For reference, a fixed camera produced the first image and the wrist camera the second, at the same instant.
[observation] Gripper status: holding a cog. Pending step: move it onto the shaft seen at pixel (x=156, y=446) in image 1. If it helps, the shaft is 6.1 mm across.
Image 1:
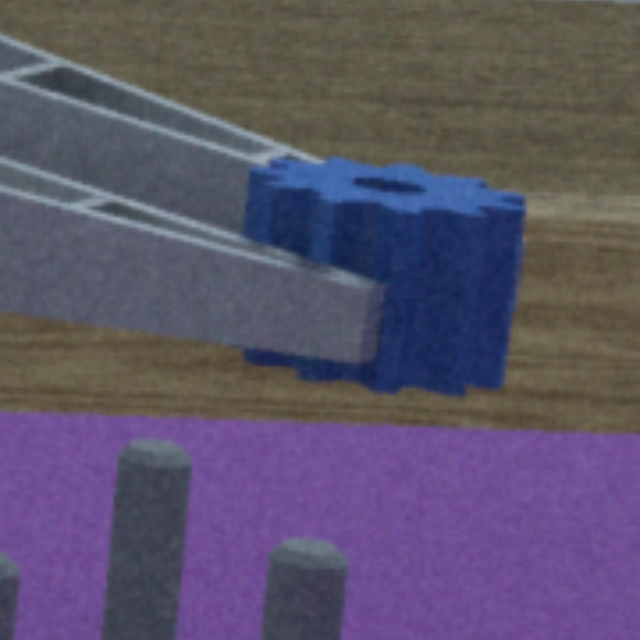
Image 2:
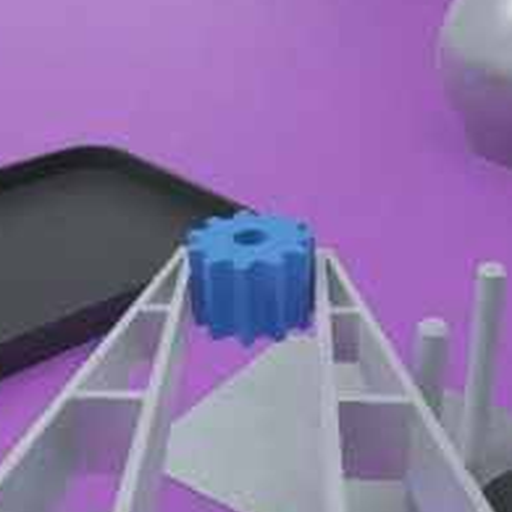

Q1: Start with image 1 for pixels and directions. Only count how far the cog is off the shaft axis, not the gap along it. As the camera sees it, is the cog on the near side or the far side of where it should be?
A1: the far side
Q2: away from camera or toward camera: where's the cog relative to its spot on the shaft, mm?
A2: away from camera, 29.8 mm
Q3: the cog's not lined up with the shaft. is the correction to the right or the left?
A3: to the left
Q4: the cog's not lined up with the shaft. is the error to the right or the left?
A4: to the right
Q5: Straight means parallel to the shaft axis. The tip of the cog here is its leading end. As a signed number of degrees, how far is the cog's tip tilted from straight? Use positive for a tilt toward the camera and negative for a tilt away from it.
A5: +2°
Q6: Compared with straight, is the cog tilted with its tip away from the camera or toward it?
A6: It's tilted with its tip toward the camera.
